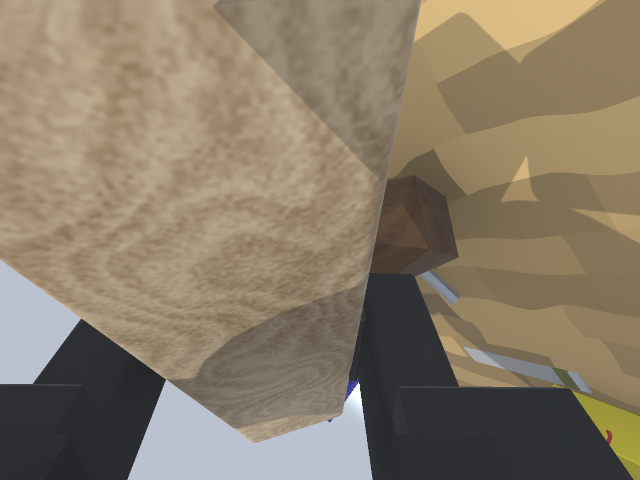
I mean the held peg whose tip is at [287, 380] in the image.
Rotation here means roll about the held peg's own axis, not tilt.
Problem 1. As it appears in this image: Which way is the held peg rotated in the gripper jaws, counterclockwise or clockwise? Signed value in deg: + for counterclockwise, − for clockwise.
+16
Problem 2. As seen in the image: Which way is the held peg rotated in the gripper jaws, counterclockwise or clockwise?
Counterclockwise
